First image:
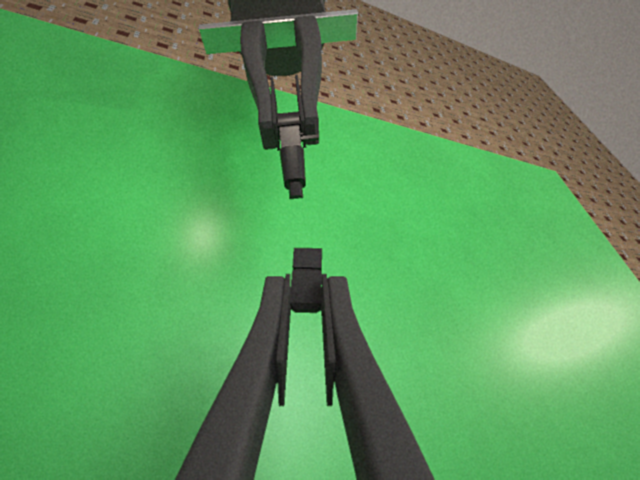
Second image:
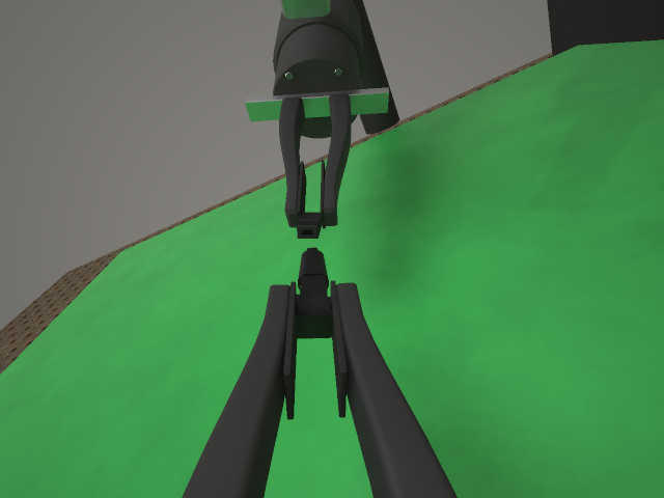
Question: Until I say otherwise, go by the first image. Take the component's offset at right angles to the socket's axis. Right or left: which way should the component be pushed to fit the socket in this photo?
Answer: It should be pushed to the right.

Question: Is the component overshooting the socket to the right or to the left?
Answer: left

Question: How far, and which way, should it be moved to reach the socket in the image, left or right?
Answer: 6.1 mm right

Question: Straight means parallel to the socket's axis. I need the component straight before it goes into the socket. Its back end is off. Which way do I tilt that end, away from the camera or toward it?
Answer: Toward the camera.

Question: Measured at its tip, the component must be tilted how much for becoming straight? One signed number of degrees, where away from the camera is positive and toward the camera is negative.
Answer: +3°

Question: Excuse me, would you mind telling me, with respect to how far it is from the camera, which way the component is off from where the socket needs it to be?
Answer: Too near the camera

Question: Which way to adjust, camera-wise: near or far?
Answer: Far.

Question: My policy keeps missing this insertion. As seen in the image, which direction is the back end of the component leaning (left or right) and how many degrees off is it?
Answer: Left, 7 degrees
